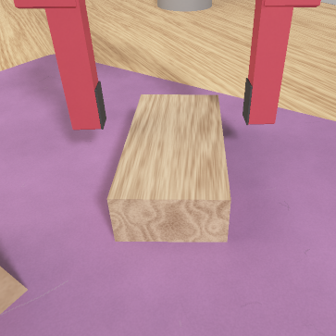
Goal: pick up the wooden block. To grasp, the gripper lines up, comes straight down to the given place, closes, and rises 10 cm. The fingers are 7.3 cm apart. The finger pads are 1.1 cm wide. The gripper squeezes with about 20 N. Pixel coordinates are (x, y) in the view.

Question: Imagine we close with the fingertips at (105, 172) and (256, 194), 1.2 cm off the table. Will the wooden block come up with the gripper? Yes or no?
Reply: Yes
